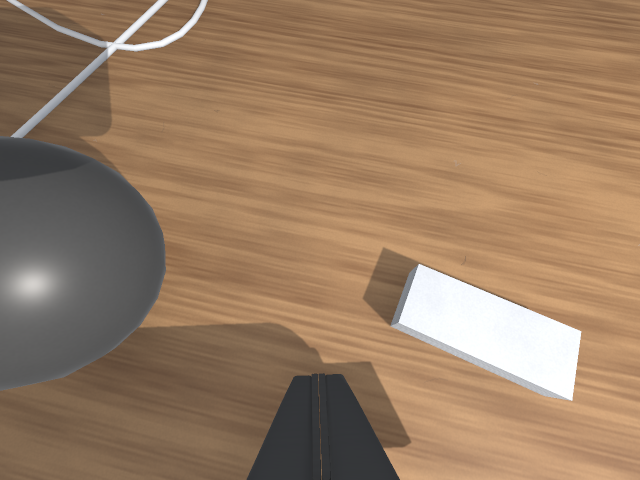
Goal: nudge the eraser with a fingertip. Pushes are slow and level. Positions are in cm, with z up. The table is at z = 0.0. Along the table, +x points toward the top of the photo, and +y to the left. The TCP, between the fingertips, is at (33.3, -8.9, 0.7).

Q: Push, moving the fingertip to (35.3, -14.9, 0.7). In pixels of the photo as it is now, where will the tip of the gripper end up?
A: (477, 323)

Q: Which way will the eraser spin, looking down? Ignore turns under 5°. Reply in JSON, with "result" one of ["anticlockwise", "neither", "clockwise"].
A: {"result": "clockwise"}
